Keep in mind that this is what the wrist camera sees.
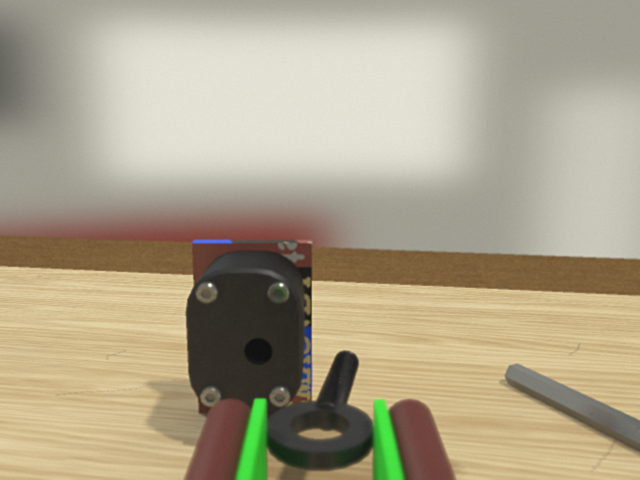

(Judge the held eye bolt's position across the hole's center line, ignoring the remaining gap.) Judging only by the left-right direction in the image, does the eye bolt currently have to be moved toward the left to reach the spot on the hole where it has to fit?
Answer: Yes

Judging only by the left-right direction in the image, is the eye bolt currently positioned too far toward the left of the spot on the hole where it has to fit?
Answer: No

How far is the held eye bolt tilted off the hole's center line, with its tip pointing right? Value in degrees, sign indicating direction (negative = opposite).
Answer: 10

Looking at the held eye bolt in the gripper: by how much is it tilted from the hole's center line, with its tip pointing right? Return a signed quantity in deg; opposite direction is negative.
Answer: 10
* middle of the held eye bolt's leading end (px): (346, 361)
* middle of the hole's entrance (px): (258, 351)
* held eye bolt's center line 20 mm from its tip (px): (332, 399)
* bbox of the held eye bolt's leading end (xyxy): [334, 349, 359, 373]
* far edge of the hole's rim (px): (257, 364)
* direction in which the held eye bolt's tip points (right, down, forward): [0.18, -0.19, 0.96]
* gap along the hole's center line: 6 mm
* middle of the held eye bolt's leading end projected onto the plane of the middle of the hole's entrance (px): (345, 352)
